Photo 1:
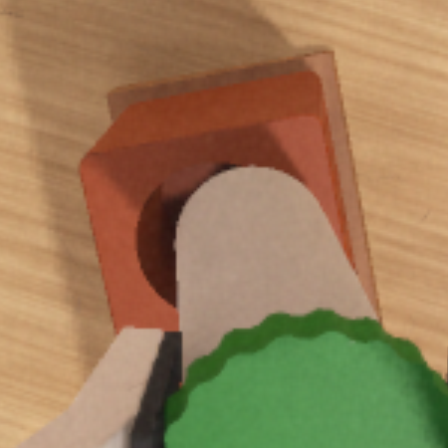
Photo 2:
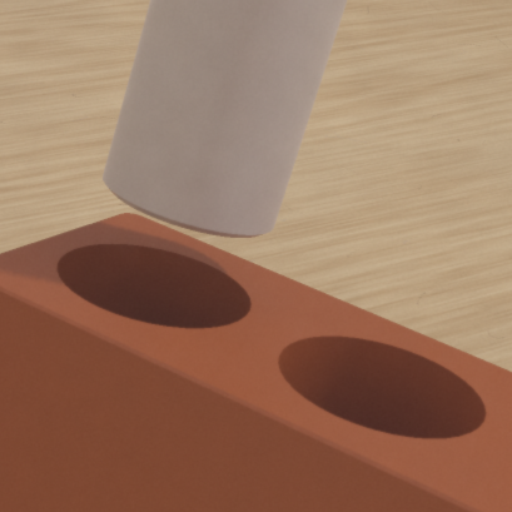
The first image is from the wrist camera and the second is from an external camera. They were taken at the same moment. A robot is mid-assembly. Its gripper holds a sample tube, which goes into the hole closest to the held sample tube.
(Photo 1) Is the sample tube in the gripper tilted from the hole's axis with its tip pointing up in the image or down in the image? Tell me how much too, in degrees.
up, 0.3°
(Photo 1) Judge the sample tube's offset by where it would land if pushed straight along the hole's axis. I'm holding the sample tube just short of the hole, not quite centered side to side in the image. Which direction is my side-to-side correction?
Leftward.
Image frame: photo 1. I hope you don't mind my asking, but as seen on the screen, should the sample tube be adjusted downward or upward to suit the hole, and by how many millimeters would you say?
Downward, 2.6 mm
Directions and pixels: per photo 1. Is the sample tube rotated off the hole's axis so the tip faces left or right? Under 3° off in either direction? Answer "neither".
left
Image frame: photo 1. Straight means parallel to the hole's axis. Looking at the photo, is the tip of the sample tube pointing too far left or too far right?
It's pointing too far left.
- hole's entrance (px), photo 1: (216, 241)
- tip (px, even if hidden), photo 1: (252, 240)
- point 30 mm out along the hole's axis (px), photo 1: (203, 286)
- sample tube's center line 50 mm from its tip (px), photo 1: (275, 328)
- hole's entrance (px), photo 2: (154, 283)
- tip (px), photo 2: (186, 207)
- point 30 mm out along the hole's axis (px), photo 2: (199, 81)
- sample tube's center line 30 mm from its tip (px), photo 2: (247, 2)
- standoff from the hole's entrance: 10.0 mm
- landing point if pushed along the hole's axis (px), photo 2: (172, 270)
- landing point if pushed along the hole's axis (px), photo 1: (254, 227)
